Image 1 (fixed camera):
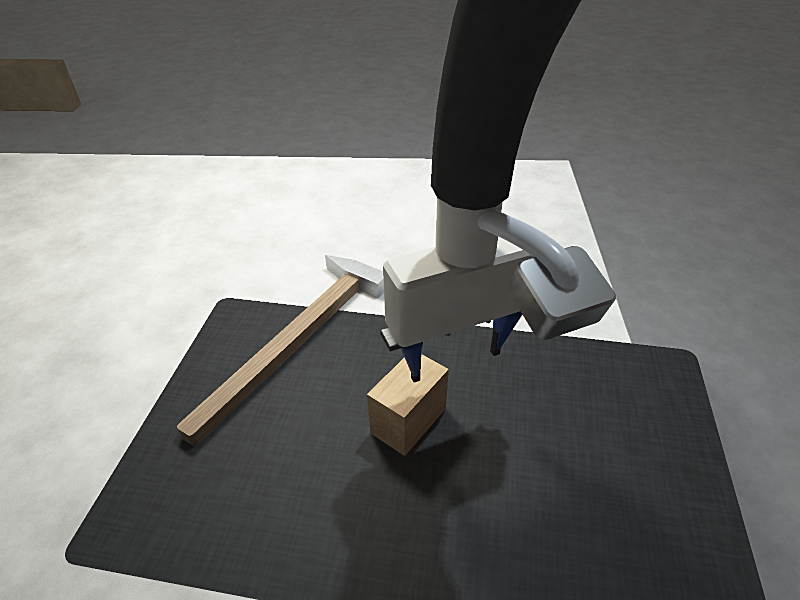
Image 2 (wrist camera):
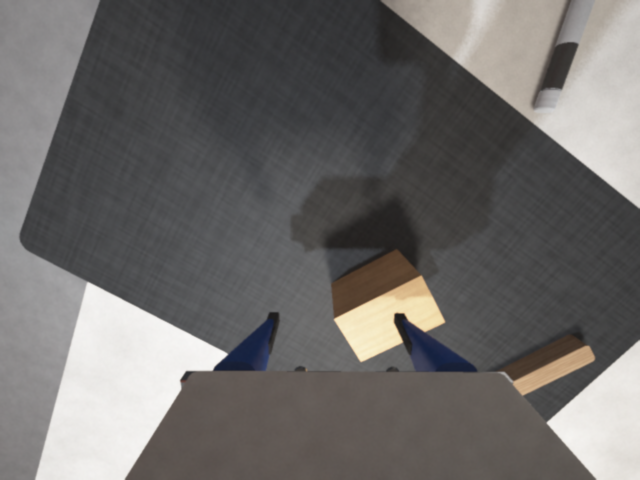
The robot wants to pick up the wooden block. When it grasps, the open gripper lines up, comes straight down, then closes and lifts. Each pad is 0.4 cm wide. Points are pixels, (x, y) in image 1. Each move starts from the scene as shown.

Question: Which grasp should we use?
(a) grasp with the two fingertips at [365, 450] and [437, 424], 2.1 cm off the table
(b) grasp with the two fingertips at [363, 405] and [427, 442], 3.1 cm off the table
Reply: (b)

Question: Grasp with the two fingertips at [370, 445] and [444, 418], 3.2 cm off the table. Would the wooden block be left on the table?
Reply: Yes

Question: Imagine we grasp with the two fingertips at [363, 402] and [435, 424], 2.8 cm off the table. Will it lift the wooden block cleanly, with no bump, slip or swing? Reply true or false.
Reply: true
